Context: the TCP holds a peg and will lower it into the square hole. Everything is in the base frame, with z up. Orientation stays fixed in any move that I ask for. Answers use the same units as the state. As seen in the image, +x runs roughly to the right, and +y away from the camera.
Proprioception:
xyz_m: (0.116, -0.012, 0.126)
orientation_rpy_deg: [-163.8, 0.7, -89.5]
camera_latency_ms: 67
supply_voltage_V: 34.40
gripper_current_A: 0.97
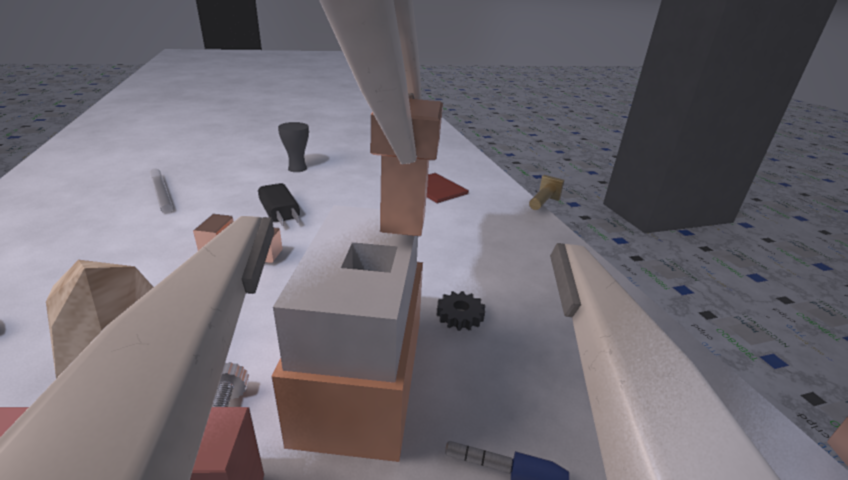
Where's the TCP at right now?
(0.116, -0.012, 0.126)
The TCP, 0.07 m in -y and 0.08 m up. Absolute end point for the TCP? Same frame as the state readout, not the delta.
(0.116, -0.082, 0.206)
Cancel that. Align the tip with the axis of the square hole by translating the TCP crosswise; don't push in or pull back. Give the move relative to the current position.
(-0.012, -0.017, 0.000)
